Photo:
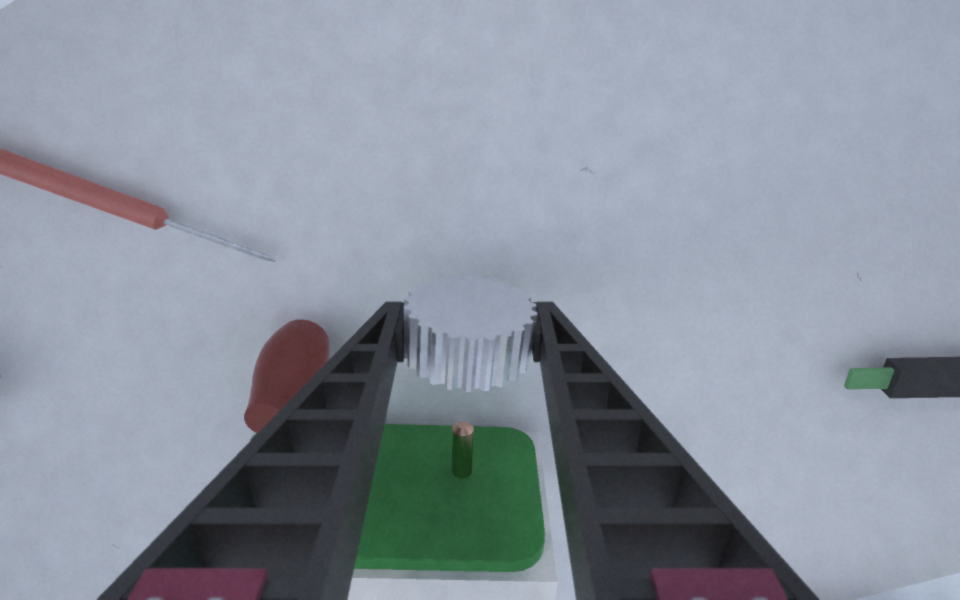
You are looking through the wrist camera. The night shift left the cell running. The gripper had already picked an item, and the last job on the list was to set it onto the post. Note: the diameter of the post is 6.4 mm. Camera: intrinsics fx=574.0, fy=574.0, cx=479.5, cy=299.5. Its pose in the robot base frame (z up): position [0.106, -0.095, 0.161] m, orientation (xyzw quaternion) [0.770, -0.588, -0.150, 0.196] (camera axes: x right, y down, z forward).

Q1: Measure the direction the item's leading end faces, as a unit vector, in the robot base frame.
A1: [-0.98, -0.19, -0.01]
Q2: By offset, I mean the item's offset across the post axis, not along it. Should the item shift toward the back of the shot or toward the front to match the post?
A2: Toward the back
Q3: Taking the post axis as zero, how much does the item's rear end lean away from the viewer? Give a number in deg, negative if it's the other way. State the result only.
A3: -1
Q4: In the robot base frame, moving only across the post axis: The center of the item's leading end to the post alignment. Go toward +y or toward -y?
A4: +y
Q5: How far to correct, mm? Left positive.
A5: 1 mm
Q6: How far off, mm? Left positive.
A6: -1 mm
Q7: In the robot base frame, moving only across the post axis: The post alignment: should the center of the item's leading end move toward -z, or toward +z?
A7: -z
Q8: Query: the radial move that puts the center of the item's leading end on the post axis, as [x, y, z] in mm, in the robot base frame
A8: [-0.2, 0.7, -5.3]
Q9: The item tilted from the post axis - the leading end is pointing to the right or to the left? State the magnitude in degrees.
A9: left, 2°
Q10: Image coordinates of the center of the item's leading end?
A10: (467, 352)
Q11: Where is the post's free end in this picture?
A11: (463, 424)
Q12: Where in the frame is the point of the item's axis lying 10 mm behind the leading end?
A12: (469, 320)
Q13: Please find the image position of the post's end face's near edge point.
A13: (463, 428)
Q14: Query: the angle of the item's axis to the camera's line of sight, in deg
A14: 56°
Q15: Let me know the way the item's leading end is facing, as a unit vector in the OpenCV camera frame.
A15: [-0.07, 0.87, 0.49]
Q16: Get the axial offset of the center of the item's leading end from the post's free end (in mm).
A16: 30 mm
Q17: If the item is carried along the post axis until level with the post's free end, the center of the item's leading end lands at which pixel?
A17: (465, 436)
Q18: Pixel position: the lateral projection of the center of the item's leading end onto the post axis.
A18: (465, 341)
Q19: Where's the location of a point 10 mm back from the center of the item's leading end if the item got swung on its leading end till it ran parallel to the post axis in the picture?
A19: (467, 320)
